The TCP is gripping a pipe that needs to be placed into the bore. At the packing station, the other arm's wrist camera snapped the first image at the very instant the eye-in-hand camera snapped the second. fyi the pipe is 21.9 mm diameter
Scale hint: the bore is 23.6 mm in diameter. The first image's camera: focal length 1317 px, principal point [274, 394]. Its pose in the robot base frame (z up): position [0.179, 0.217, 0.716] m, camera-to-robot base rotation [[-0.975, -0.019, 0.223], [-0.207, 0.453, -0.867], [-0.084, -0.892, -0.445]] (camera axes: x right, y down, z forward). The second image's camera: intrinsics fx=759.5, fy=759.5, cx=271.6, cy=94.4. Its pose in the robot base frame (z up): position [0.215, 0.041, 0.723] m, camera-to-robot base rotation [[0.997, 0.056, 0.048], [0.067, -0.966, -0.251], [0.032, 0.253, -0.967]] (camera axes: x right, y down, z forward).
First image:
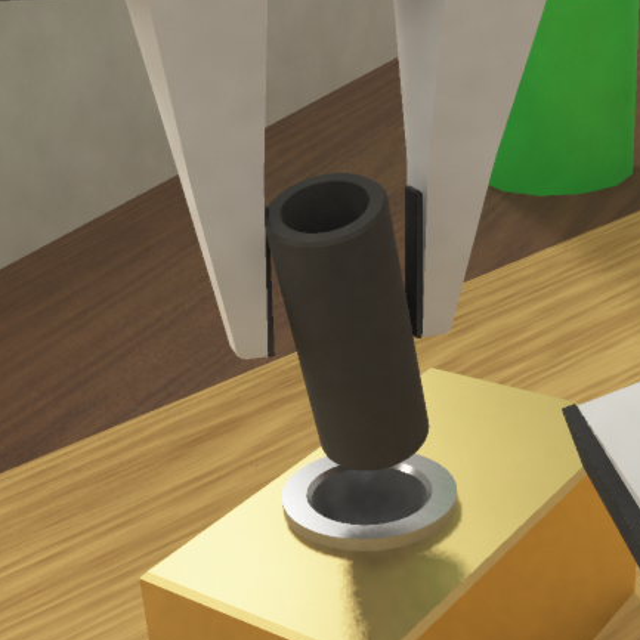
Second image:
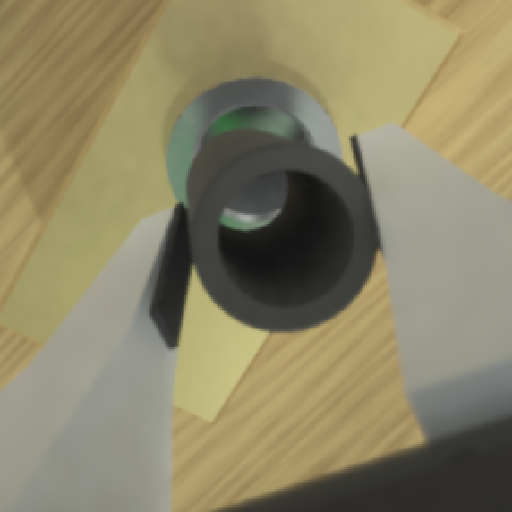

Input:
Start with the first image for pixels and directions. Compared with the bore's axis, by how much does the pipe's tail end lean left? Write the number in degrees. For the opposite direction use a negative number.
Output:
6.8

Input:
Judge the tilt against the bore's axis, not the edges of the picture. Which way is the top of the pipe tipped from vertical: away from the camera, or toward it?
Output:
toward

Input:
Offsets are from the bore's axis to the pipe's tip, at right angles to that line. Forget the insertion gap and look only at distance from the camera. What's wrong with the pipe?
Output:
Too close to the camera.

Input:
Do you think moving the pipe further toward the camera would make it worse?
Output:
Yes

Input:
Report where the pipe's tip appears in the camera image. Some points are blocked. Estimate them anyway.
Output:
[374, 431]

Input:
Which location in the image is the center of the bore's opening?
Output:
[368, 491]

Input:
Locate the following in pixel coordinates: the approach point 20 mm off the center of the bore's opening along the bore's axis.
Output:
[363, 404]

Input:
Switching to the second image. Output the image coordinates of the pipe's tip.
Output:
[245, 187]

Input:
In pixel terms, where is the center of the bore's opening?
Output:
[254, 163]

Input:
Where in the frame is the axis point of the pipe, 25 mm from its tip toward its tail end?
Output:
[260, 205]

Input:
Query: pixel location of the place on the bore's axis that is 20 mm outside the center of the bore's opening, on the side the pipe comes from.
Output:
[255, 201]

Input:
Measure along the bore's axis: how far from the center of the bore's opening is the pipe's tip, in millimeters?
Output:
14.1 mm

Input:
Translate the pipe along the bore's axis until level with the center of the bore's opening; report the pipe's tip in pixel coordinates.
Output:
[245, 161]

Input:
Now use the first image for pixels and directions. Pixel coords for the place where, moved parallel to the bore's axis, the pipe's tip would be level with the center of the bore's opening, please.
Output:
[377, 492]

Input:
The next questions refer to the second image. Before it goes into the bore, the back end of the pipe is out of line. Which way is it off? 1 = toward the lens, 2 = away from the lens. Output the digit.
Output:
1
